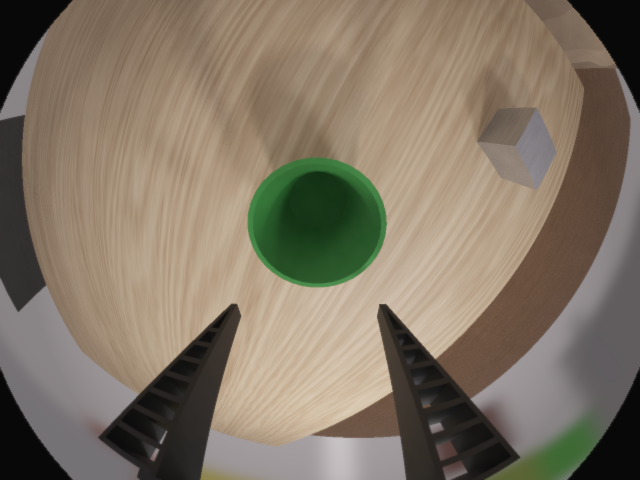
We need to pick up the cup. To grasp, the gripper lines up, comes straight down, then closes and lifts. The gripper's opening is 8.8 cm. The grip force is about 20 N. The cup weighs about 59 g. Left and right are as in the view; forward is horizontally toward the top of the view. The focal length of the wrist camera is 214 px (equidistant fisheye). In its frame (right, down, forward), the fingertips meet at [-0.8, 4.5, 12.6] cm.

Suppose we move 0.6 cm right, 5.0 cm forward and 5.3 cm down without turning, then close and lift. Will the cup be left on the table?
No
